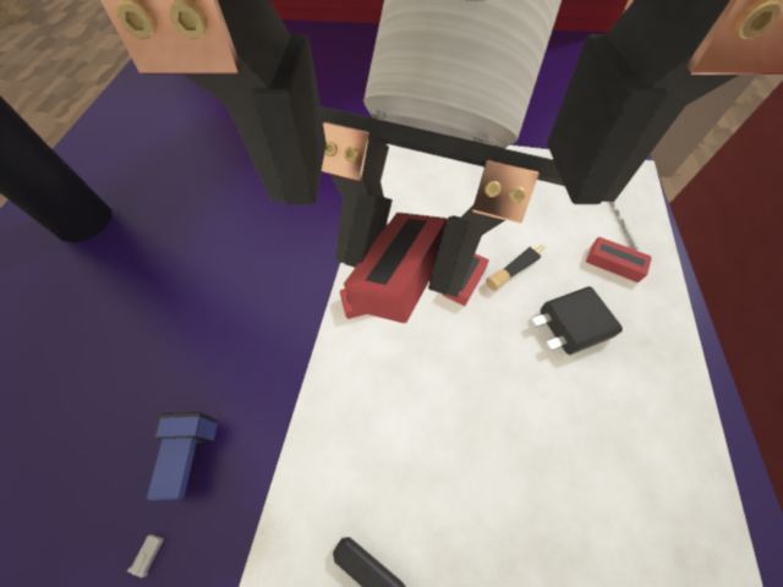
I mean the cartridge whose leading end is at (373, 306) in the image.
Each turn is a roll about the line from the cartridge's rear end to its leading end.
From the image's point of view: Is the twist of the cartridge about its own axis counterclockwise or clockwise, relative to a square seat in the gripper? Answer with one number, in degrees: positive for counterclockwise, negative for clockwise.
15
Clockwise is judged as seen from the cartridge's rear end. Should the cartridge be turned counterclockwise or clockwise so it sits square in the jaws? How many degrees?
Counterclockwise, 15°
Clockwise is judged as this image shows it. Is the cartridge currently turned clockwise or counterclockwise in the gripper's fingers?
Counterclockwise
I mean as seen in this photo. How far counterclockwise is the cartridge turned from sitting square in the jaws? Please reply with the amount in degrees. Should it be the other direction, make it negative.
15
